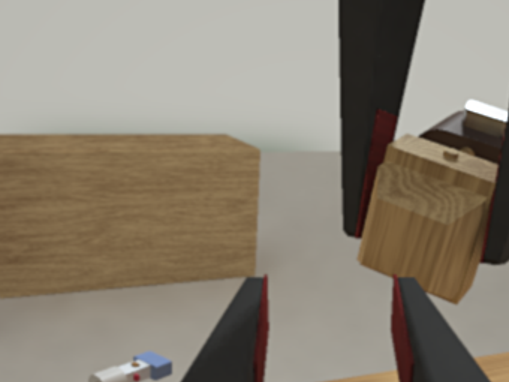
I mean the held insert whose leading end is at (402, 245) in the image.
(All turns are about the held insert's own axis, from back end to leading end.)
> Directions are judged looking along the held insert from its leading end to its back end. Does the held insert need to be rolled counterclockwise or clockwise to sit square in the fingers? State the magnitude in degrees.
counterclockwise, 11°
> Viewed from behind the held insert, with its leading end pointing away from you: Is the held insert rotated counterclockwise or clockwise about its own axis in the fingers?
counterclockwise
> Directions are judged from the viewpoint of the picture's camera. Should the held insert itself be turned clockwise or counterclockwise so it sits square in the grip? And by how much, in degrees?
counterclockwise, 11°
